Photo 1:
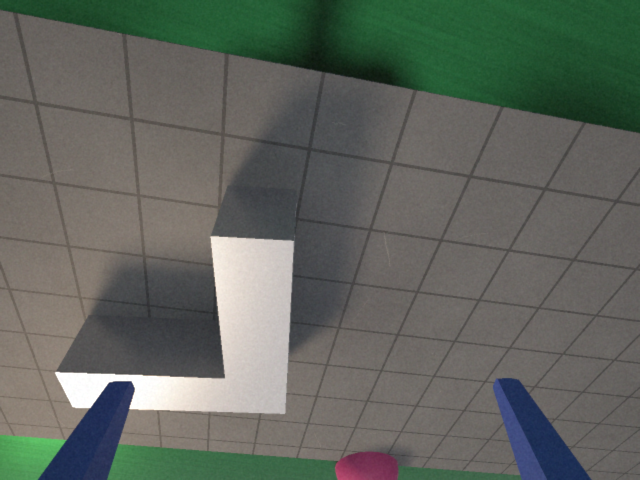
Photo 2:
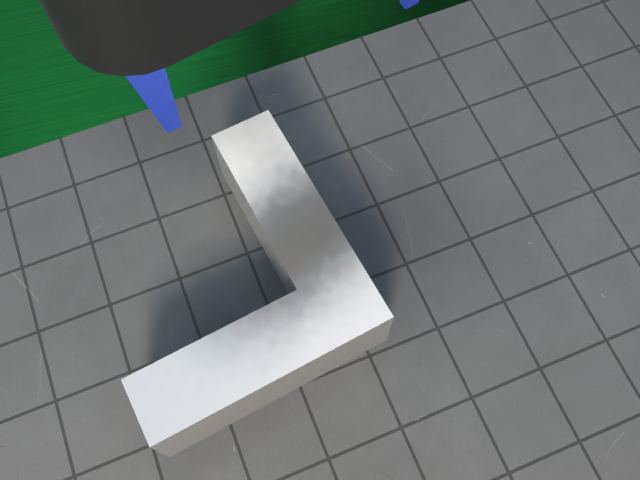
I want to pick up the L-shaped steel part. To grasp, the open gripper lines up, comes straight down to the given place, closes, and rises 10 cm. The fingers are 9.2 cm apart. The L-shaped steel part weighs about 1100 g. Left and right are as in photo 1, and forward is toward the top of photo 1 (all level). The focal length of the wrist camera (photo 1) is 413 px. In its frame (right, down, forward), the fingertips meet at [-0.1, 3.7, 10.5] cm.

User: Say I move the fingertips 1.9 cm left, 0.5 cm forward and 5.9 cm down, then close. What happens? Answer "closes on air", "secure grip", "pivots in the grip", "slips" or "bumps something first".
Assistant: pivots in the grip
